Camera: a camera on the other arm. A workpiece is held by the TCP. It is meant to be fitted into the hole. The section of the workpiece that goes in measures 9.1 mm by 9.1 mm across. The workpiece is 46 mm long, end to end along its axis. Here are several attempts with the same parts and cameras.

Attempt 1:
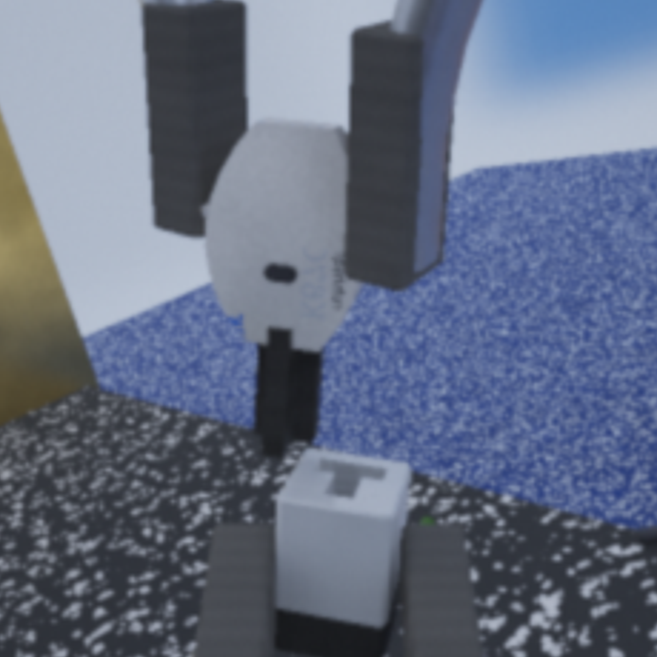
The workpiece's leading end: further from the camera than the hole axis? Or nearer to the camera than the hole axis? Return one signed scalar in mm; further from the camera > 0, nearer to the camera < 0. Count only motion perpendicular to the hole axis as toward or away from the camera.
5

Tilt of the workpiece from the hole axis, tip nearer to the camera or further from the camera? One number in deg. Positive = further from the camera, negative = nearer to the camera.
0
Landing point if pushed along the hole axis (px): (279, 460)

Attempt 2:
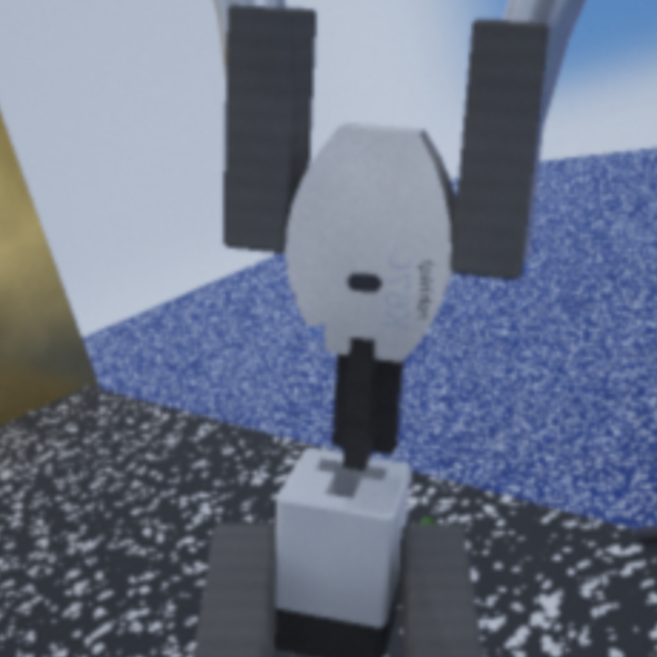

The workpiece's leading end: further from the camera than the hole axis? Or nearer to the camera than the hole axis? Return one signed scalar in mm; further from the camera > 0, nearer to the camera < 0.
1

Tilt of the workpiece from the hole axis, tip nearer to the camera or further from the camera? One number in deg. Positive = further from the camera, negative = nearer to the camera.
0
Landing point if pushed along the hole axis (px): (359, 475)

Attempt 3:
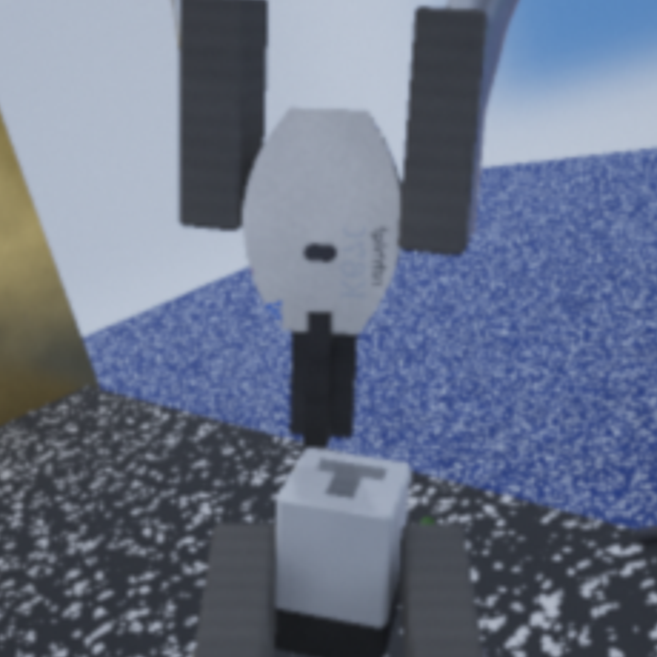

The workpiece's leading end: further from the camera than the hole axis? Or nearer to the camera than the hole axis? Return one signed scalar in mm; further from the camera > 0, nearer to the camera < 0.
3

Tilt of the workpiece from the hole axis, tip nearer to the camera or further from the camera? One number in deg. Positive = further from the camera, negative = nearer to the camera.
-10
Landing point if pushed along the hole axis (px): (317, 468)

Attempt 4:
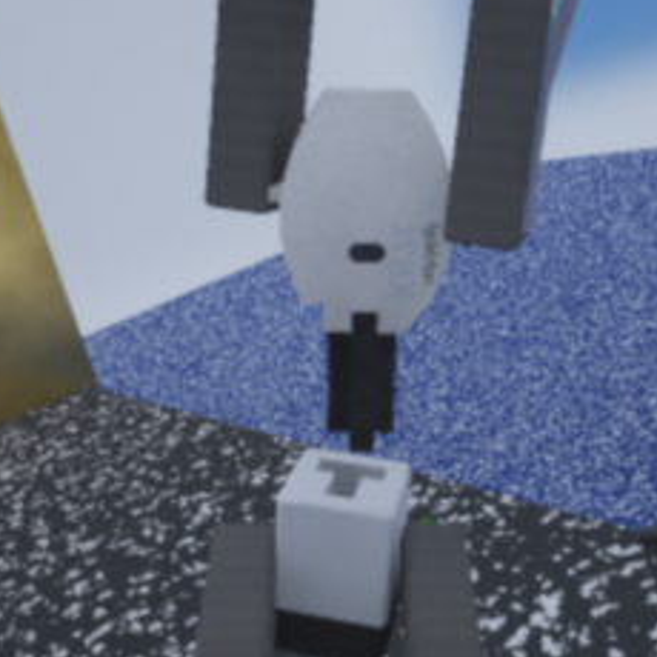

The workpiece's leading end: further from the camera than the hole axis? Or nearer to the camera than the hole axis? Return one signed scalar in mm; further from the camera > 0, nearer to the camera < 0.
-3

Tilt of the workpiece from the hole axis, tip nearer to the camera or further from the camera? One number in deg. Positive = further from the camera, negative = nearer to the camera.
-1
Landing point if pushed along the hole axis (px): (356, 492)

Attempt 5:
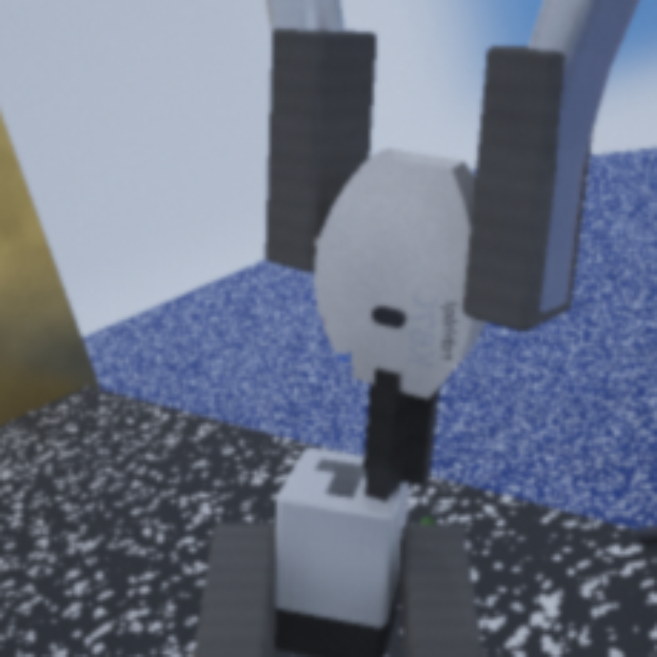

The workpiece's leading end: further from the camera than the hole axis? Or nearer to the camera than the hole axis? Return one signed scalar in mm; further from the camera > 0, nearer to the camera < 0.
-1

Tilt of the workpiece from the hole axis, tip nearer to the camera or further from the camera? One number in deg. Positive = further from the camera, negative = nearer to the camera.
4
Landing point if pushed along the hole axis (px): (387, 486)

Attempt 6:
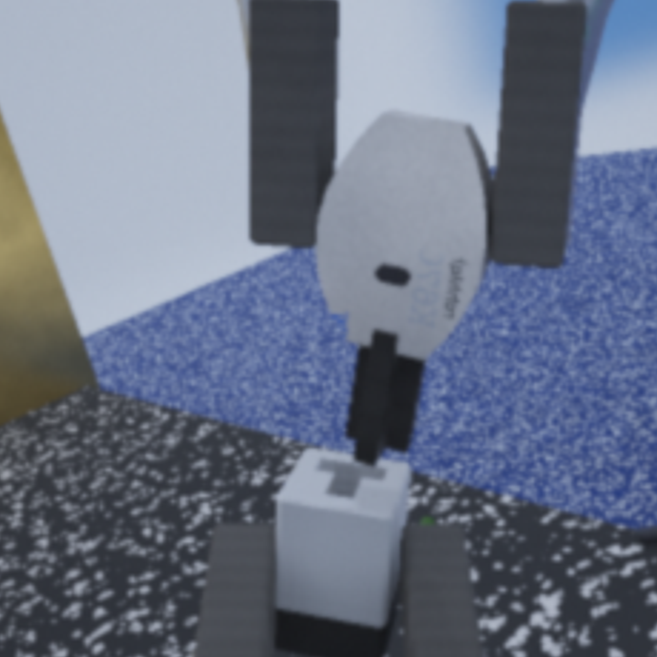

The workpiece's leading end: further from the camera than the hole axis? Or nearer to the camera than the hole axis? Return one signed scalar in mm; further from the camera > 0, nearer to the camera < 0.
-1

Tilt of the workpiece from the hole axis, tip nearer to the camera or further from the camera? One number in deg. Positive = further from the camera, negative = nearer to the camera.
1
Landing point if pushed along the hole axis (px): (370, 483)

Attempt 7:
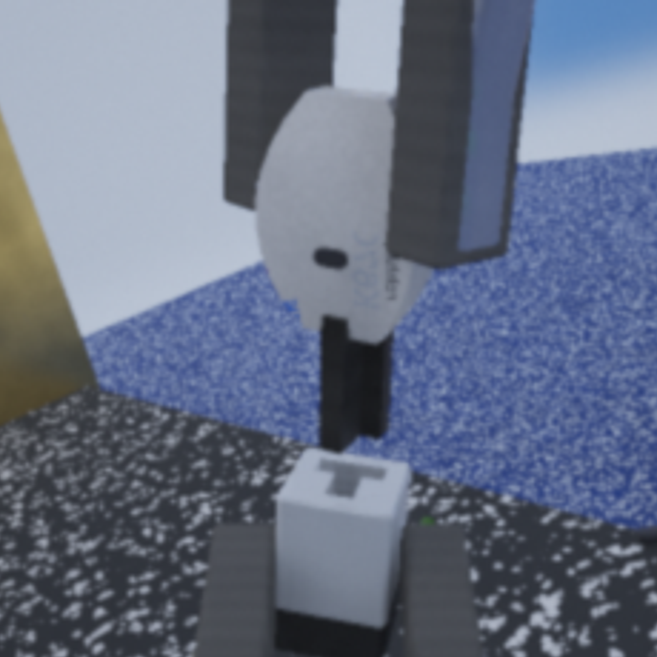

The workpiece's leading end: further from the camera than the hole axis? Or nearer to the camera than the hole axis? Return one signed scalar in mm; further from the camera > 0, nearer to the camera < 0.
-4

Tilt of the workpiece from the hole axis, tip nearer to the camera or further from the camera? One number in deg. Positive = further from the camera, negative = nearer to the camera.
3
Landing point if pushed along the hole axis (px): (341, 491)

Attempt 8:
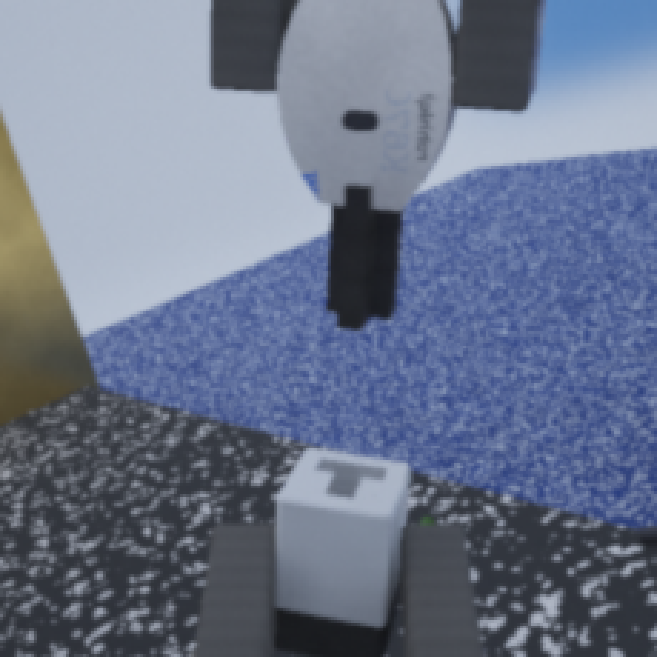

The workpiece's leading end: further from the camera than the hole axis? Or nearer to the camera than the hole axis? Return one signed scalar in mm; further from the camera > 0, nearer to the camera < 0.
0

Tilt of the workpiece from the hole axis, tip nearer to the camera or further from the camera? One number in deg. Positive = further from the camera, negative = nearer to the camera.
0
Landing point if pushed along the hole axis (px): (346, 479)
